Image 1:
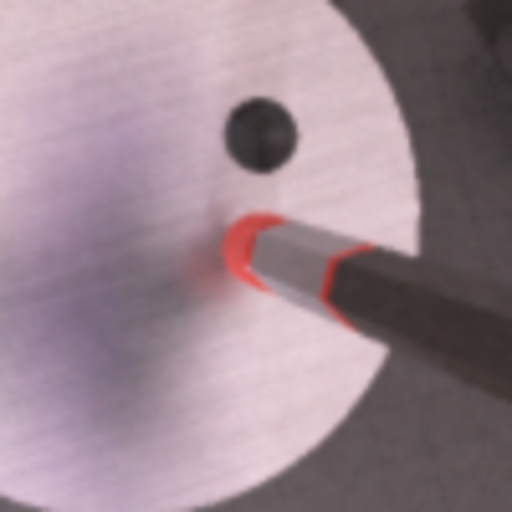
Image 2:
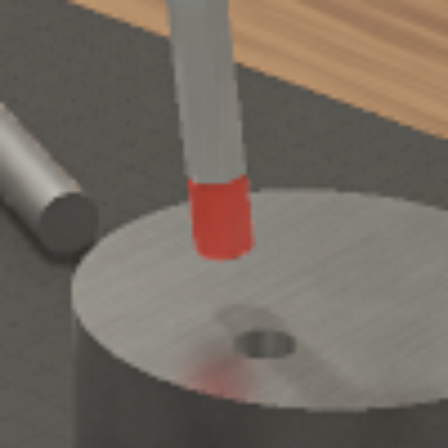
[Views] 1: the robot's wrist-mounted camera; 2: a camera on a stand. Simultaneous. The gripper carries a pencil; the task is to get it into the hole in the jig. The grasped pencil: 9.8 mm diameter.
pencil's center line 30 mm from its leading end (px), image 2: [205, 75]
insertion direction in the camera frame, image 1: [-0.23, 0.02, 0.97]

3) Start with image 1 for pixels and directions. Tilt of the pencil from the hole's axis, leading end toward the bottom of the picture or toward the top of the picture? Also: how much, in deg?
up, 7°
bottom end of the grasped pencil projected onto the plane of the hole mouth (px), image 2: [224, 303]
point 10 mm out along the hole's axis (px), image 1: [276, 129]

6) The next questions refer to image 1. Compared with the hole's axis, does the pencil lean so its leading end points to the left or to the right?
left

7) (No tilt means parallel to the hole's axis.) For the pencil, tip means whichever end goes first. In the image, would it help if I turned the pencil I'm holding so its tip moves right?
Yes
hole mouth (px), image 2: [265, 344]
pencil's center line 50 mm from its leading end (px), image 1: [379, 293]
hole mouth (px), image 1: [261, 135]
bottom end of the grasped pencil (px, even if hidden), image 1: [257, 247]

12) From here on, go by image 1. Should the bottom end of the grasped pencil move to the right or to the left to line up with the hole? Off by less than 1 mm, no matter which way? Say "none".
right

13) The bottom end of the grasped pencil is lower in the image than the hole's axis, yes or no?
yes
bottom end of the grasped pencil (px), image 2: [225, 251]
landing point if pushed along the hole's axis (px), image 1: [243, 249]
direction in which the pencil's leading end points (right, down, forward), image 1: [-0.29, -0.10, 0.95]
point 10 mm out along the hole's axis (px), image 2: [266, 288]

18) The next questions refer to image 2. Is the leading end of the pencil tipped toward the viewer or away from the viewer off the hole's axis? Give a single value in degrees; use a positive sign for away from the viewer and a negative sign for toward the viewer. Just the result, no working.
-4

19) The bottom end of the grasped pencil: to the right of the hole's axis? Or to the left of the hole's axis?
left
